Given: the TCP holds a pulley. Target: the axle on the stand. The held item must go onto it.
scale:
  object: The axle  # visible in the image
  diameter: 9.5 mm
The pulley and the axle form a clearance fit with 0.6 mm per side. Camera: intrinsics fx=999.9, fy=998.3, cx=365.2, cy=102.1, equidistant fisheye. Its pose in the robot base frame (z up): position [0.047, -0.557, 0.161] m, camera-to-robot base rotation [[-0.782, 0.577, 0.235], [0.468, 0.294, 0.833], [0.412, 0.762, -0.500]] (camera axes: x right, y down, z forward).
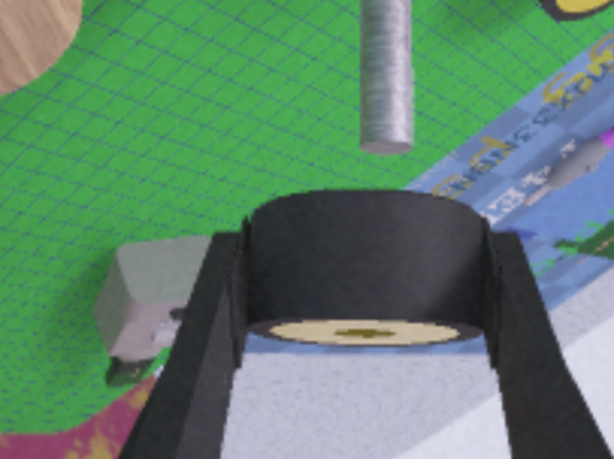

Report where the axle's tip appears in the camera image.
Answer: (386,147)
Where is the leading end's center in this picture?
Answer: (366,217)
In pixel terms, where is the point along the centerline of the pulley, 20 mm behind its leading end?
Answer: (364,332)
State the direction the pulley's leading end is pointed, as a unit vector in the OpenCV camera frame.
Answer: [0.02, -0.94, 0.35]
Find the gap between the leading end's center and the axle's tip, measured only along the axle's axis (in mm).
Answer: 13 mm
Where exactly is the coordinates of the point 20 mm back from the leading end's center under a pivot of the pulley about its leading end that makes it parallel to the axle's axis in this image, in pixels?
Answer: (366,332)
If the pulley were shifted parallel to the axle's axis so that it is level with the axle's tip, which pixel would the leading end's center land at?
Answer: (366,145)
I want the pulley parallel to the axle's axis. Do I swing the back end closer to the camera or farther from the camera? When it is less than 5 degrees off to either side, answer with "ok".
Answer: ok
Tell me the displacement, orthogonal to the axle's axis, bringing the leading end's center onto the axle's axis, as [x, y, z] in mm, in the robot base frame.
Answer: [-2.4, 2.6, 1.2]
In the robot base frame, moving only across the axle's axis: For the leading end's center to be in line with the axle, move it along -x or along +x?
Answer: -x
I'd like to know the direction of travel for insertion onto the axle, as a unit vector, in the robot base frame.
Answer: [-0.47, 0.00, -0.88]
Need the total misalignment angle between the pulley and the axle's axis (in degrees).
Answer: 1 degree
